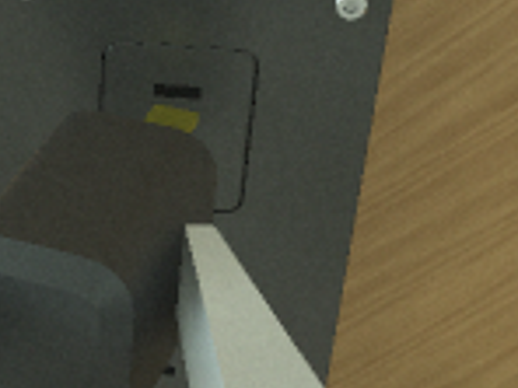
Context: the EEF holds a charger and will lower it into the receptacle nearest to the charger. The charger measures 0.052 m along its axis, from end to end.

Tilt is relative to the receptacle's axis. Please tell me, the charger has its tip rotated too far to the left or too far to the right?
Too far to the right.
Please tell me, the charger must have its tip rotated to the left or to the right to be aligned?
To the left.
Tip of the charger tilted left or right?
Right
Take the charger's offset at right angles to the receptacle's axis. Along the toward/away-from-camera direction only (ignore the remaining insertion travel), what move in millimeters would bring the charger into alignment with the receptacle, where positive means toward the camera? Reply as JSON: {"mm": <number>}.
{"mm": -1.0}
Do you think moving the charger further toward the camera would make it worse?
Yes
